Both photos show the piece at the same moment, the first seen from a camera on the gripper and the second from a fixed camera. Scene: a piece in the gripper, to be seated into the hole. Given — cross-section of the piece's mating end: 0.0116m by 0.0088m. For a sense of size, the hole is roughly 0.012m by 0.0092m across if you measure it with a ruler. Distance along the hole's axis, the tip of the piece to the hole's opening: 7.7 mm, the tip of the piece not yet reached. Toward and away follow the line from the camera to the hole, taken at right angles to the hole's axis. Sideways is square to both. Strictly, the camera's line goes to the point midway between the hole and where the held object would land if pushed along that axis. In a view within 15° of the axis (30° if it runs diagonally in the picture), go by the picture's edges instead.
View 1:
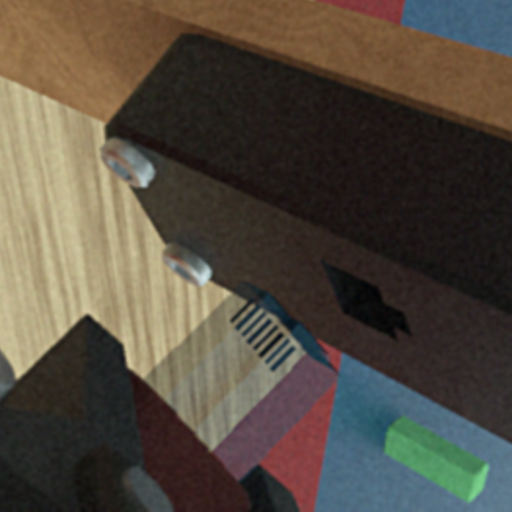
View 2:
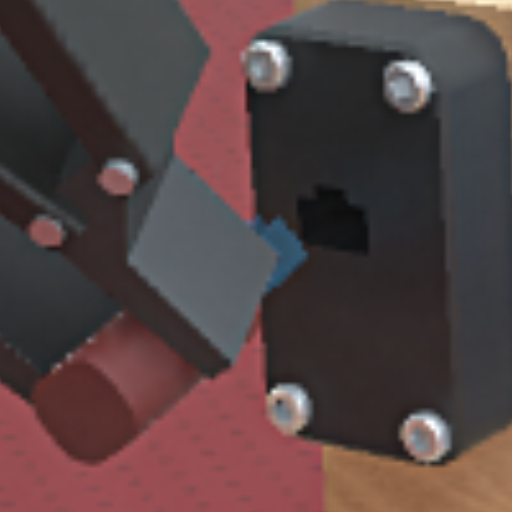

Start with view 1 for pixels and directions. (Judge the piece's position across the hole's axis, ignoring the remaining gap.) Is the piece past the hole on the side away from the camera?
No
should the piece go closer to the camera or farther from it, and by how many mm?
farther from the camera, 3.6 mm
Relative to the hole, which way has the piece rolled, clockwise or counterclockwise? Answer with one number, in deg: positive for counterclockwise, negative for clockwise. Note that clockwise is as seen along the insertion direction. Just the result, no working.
35
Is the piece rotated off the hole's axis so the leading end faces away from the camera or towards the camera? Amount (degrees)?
5° towards
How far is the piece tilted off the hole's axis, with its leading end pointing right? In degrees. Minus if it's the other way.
10
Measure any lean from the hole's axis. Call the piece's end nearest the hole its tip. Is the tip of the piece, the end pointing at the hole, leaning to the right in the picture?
Yes
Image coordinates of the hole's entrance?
[359, 300]
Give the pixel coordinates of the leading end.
[291, 326]
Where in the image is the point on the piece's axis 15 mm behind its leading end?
[188, 431]
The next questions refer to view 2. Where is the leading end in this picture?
[272, 252]
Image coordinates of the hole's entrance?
[332, 225]
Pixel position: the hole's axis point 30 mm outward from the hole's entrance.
[203, 290]
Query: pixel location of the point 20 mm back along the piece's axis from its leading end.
[190, 321]
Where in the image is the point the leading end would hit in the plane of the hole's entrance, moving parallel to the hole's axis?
[305, 236]
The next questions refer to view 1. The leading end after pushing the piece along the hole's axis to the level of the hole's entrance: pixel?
[331, 268]
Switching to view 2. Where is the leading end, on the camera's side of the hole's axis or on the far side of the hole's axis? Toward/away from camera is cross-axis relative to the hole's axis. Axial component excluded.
far side
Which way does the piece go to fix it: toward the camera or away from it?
Toward the camera, 5.5 mm.
